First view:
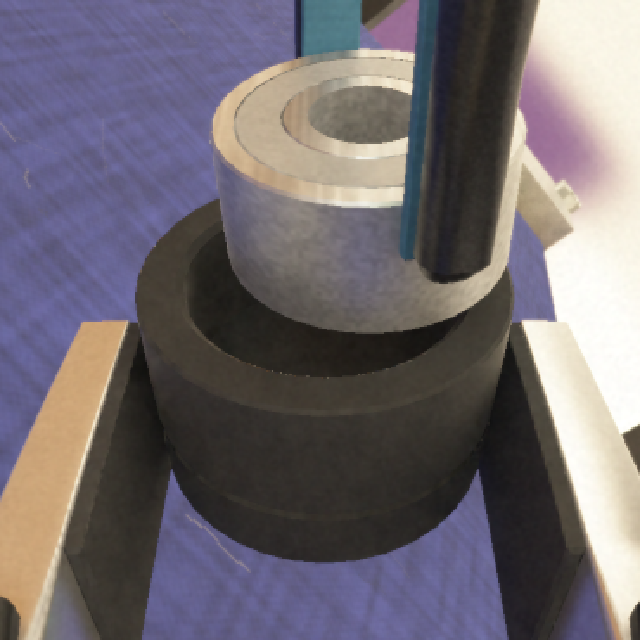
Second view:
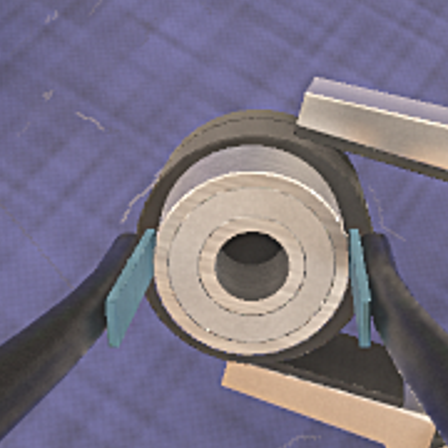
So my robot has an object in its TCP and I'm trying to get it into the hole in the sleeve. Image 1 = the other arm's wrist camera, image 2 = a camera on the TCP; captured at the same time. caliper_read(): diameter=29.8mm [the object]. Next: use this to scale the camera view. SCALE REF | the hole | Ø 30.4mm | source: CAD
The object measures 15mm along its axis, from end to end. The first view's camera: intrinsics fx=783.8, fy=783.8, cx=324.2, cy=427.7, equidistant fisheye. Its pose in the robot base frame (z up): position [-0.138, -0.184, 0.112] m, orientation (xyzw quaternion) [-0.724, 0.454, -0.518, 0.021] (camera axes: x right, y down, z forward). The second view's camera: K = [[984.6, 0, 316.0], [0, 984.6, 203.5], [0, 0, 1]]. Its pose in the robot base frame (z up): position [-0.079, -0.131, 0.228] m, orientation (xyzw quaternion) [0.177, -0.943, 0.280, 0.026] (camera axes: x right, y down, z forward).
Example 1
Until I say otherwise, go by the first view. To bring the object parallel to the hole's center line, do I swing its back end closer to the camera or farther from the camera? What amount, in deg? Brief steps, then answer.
Leading end at (368, 233)
10 mm back along its center line: (368, 154)
If it were straight, that would be at (371, 151)
The difference has a component of 2.8 px closer to the camera
At about 4.84 px/mm, that's 2.8 / 4.84 = 0.6 mm
Its back end leans asin(0.6 / 10) = 3° that way, so its leading end points farther from the camera
Final answer: 3 degrees farther
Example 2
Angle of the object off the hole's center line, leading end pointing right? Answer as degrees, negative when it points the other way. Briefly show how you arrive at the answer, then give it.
Leading end at (368, 233)
10 mm back along its center line: (368, 154)
If it were straight, that would be at (371, 151)
The difference has a component of 3.9 px left
At about 10.24 px/mm, that's 3.9 / 10.24 = 0.4 mm
Its back end leans asin(0.4 / 10) = 2° that way, so its leading end points right
Final answer: 2
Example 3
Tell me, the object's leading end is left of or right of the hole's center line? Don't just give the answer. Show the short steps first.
Leading end at (368, 233), hole at (324, 271)
Gap along the axis ≈ 3.8 mm
Pushed straight in, it lands at (367, 261)
Its miss has a component of 42.2 px right
Scale that way ≈ 9.28 px/mm
Offset = 42.2 / 9.28 = 4.5 mm
Final answer: right
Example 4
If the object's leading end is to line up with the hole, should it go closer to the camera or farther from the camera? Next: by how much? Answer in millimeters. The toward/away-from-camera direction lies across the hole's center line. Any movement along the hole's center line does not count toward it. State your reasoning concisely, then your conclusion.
The first view: leading end at (368, 233), hole at (324, 271)
The second view: leading end at (251, 233), hole at (255, 254)
Let g be the gap along the axis, d the offset away from the first view's camera, and s the offset to the right in the first view
s ≈ 4.6 mm
In the first view it looks 4.1 mm out along the axis: 0.79 g + 0.61 d - 0.02 s = 4.1
In the second view it looks -1.0 mm across the axis (right is positive): -0.98 d + 0.19 s = -1.0
Solving: g = 3.8 mm, d = 1.9 mm
Final answer: 1.9 mm closer
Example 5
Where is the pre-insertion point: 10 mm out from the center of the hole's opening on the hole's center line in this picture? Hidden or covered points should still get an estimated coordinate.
(324, 192)
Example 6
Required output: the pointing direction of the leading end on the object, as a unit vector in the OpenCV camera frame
[0.04, 0.61, 0.79]
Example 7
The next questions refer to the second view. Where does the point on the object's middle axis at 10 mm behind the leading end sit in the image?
(251, 255)
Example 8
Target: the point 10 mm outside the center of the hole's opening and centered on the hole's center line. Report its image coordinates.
(253, 274)
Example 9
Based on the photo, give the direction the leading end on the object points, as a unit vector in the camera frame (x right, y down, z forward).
[-0.07, -0.32, 0.95]
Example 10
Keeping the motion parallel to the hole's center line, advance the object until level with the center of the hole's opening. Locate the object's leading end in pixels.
(252, 226)
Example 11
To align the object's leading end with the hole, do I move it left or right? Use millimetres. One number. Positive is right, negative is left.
1.0
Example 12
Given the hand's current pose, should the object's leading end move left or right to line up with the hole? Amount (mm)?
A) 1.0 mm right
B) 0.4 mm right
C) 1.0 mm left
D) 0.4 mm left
A
